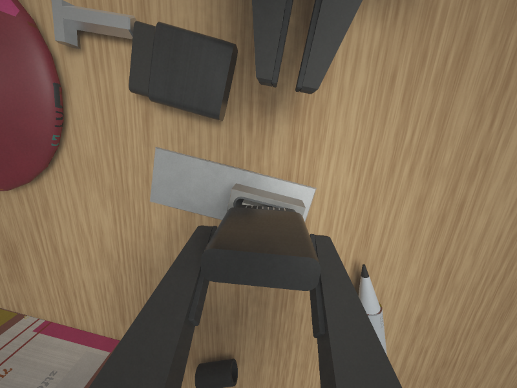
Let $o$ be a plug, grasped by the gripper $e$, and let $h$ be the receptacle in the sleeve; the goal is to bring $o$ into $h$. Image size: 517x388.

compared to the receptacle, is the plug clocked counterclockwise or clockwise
counterclockwise
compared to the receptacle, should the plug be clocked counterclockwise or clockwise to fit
clockwise
